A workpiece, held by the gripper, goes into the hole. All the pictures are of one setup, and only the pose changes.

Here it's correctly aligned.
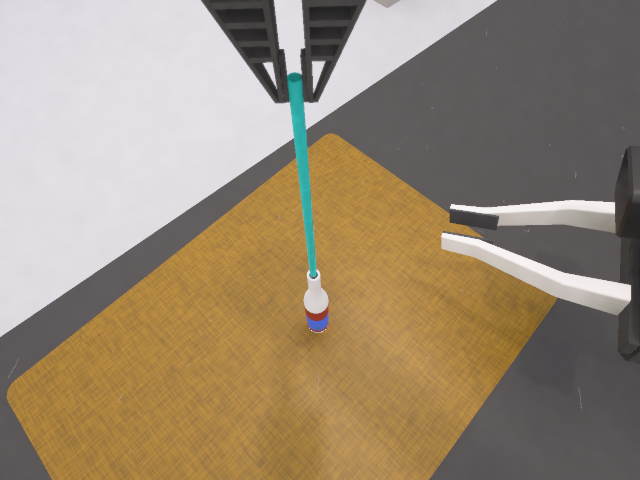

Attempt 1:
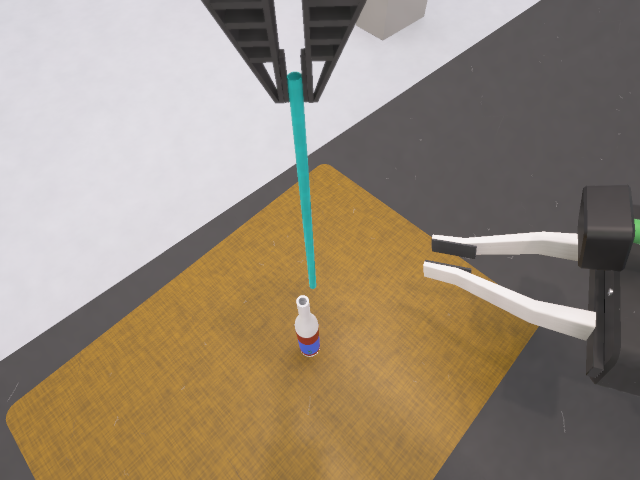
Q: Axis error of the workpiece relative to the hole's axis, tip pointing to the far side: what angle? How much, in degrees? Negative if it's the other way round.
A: 0
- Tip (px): (312, 285)

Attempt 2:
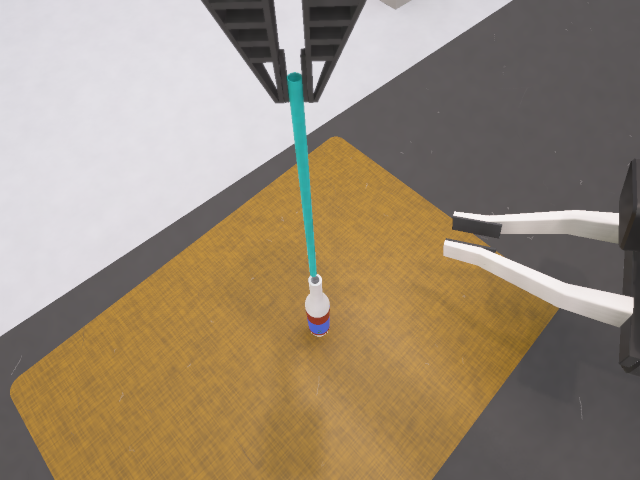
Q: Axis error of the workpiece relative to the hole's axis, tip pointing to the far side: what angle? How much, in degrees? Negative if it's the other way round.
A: 0
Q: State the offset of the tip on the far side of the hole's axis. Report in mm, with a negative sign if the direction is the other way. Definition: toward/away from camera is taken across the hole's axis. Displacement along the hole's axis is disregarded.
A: +3.1
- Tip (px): (313, 273)

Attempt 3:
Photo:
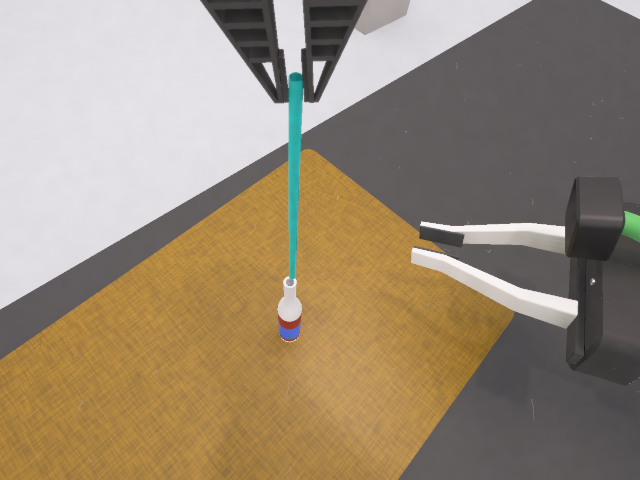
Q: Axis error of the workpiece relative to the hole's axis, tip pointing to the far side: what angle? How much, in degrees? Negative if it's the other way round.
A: +2
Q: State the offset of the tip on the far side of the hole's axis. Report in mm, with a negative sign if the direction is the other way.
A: -0.9
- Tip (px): (292, 276)

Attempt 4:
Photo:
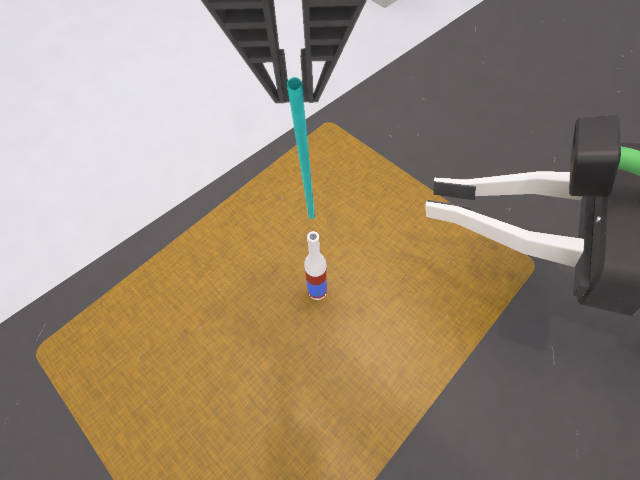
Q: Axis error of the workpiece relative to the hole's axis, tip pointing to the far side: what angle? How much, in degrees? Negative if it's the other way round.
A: +17
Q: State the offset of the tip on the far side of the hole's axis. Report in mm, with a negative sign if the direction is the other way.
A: +2.2
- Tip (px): (311, 215)

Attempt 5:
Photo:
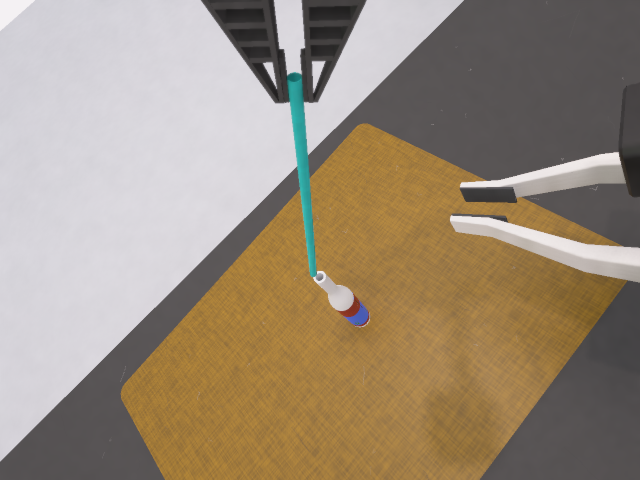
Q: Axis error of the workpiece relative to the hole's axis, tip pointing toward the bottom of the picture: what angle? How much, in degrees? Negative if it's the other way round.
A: +2
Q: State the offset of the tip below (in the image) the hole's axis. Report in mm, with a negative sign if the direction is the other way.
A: +2.0
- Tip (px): (313, 273)

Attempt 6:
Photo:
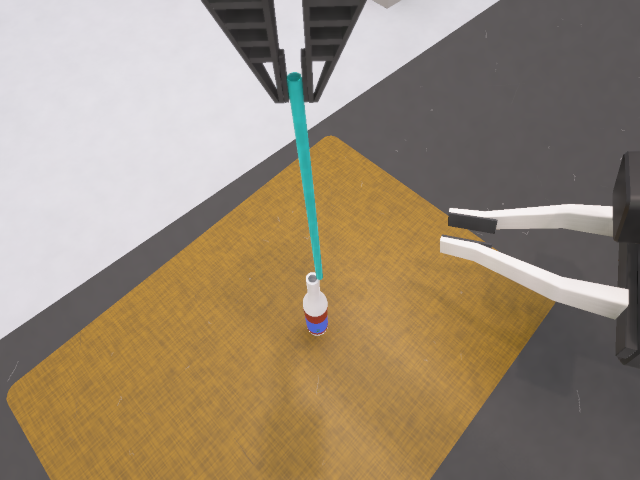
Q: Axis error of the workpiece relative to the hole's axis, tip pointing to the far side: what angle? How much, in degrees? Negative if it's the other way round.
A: -1
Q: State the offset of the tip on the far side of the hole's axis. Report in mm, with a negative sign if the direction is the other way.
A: -0.6
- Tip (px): (319, 276)

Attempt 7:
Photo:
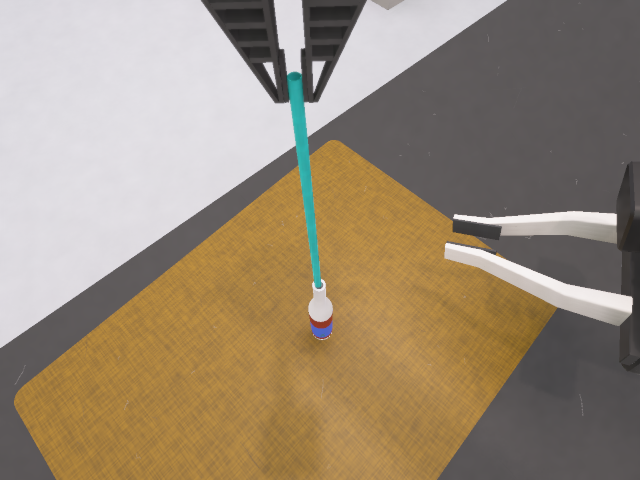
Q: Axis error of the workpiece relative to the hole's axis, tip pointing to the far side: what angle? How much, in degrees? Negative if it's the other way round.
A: -3
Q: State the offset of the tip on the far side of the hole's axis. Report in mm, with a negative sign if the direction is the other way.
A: -3.0
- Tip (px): (317, 284)
